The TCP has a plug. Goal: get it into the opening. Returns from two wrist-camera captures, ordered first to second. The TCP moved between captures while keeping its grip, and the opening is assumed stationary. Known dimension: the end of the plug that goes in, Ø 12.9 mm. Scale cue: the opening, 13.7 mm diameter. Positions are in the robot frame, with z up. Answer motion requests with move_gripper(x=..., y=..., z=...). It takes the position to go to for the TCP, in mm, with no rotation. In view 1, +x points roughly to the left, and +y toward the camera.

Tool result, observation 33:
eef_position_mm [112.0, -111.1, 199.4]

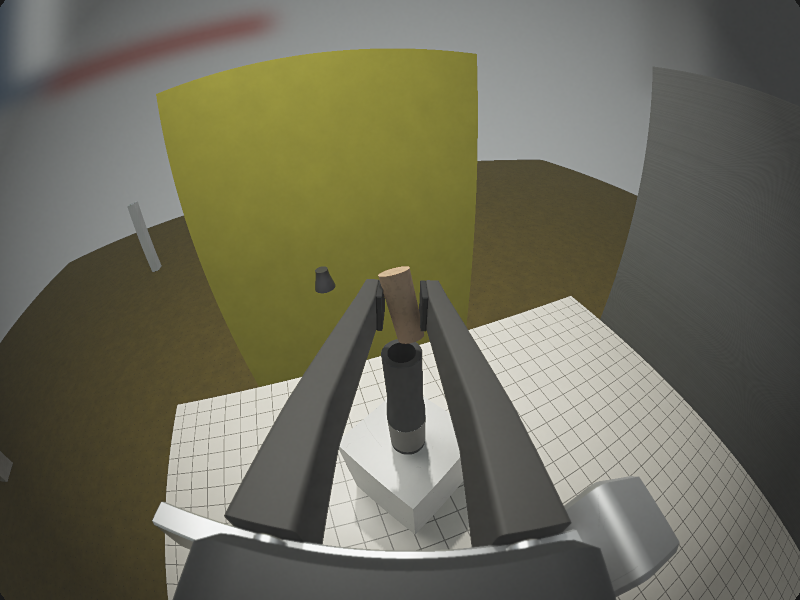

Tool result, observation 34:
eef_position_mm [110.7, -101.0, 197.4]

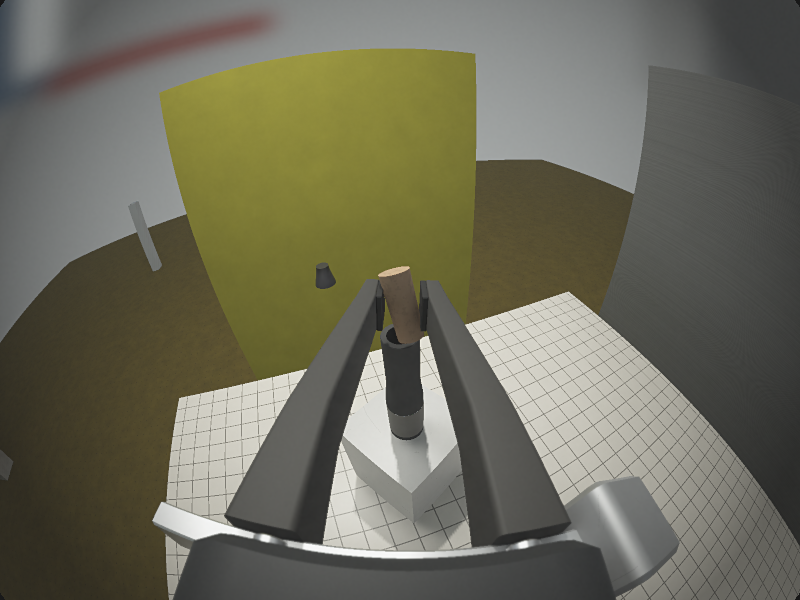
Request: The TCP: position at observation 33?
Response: [112.0, -111.1, 199.4]
